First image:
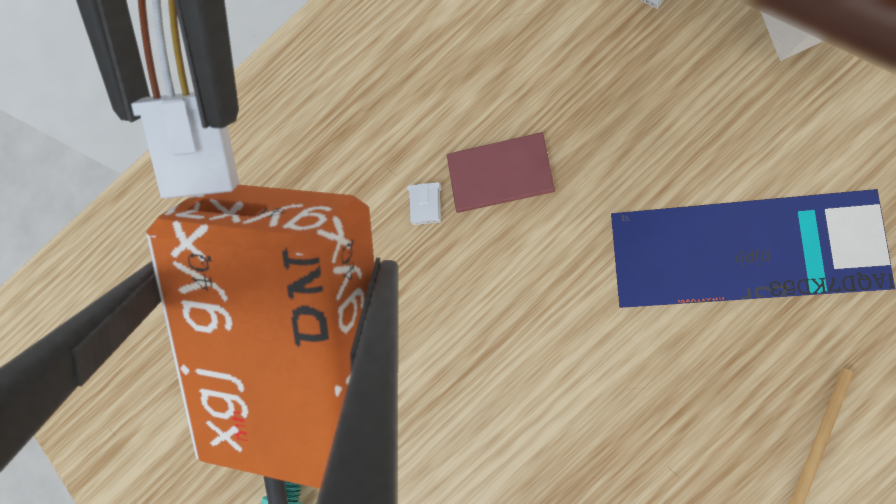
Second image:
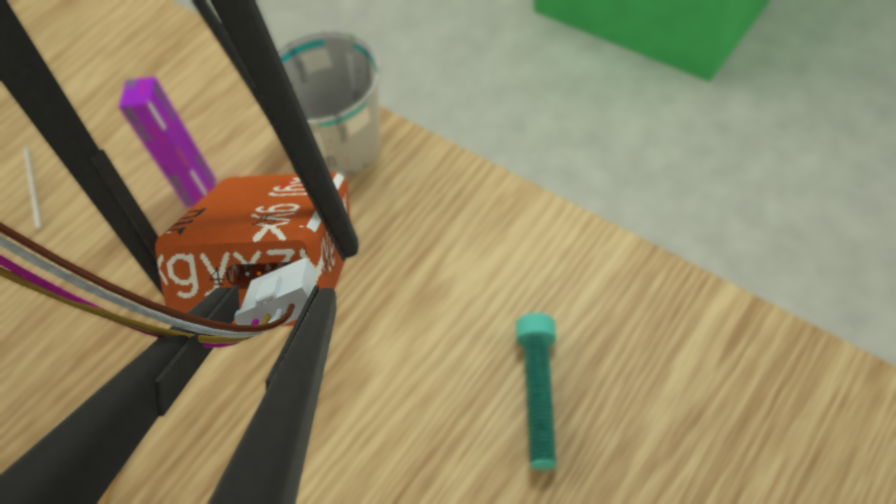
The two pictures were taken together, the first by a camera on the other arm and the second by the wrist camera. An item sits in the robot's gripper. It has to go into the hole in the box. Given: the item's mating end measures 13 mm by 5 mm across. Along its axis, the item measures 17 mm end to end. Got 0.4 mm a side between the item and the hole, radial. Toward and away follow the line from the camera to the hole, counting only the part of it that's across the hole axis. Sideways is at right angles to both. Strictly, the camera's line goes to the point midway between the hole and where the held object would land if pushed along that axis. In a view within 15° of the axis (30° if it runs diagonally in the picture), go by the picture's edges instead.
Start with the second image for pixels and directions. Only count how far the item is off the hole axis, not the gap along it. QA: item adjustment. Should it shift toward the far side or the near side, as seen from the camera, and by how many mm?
Far side, 2.9 mm
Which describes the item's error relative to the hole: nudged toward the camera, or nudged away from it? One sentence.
It's nudged toward the camera.
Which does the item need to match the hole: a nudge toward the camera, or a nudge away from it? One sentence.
It needs a nudge away from the camera.
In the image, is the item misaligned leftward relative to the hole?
No
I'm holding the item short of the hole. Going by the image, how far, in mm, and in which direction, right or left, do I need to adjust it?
4.0 mm, left
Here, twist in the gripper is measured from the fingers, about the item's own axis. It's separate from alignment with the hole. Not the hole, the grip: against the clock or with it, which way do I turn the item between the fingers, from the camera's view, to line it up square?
with
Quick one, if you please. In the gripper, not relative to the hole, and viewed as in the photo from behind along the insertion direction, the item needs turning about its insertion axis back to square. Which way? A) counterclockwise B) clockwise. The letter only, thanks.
B
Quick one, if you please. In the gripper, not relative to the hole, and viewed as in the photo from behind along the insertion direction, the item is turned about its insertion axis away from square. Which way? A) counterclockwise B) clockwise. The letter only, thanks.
A
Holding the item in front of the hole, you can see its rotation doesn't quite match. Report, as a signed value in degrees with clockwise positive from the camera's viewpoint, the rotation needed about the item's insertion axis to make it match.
+20 degrees
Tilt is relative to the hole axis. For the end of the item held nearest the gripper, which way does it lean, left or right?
right
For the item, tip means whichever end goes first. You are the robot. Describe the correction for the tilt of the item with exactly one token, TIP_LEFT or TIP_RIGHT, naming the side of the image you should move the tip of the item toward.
TIP_RIGHT
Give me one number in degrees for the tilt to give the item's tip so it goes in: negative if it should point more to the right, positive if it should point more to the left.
-5°
